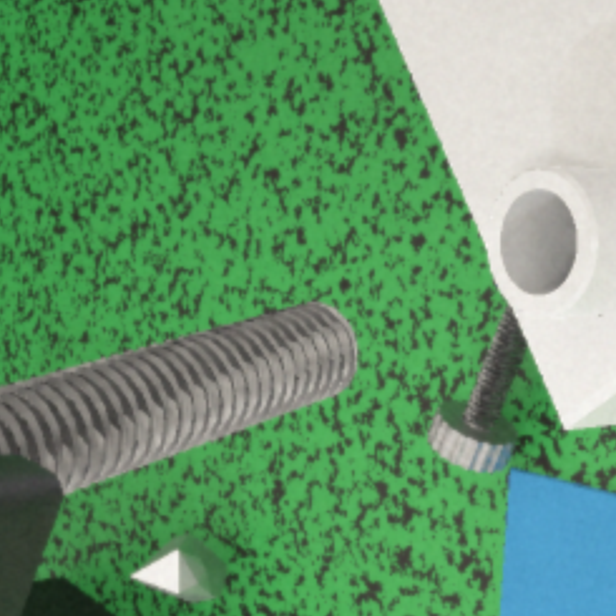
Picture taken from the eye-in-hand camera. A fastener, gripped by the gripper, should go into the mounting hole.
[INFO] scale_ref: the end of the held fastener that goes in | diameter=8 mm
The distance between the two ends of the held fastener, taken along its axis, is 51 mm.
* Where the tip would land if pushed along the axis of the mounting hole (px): [507, 338]
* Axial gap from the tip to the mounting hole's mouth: 21.4 mm
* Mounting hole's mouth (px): [537, 242]
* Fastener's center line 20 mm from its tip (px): [151, 403]
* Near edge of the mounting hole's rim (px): [577, 240]
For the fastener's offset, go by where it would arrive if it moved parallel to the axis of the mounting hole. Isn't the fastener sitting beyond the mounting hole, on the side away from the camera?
Yes
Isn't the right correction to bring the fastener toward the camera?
Yes
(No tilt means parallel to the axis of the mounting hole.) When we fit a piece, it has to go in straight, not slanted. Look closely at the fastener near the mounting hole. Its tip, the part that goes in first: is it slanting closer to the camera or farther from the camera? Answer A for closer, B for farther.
B
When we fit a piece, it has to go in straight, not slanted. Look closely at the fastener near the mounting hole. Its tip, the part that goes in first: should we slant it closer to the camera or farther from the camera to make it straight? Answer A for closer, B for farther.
A
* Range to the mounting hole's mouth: 15.0 cm
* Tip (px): [321, 348]
